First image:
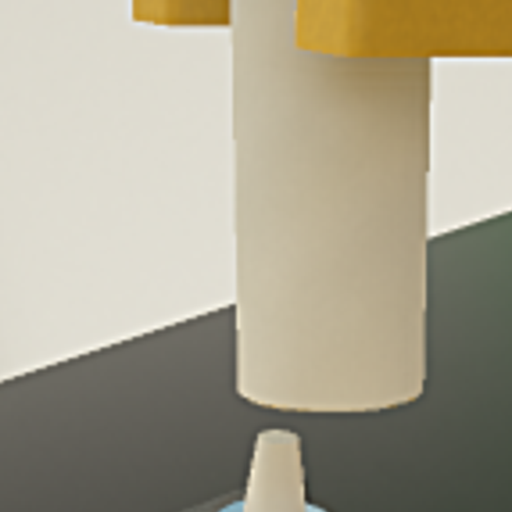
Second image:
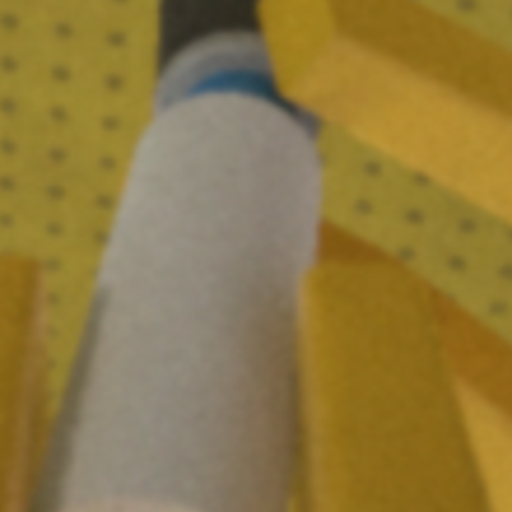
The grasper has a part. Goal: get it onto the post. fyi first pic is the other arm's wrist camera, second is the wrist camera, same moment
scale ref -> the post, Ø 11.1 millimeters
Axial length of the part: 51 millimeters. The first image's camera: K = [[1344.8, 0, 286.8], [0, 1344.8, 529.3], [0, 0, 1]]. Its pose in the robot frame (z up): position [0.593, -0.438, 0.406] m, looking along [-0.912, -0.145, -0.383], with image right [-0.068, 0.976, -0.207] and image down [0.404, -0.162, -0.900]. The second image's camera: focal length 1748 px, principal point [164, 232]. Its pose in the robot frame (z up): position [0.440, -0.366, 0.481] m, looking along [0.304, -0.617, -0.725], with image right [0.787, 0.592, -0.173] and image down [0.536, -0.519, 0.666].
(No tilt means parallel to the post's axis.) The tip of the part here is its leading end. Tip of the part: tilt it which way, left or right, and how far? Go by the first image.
3.1° to the left
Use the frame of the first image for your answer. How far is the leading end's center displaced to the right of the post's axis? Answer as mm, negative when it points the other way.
4.1
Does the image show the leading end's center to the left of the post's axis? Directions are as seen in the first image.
no
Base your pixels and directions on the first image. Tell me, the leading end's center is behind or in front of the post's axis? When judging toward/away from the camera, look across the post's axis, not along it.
behind
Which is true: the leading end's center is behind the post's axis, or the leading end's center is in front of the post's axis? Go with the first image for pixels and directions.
behind
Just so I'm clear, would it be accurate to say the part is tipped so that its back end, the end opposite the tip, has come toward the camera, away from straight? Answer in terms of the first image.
No
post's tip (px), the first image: [278, 437]
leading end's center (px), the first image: [330, 391]
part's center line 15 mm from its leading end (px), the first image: [331, 208]
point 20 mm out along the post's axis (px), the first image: [289, 188]
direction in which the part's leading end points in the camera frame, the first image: [0.01, 0.95, 0.32]
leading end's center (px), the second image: [227, 176]
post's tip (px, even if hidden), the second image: [241, 223]
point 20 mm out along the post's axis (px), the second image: [246, 359]
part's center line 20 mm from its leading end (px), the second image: [200, 307]
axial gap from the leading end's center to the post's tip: 2.6 mm
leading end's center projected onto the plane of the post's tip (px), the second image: [226, 161]
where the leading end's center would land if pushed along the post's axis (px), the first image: [328, 421]
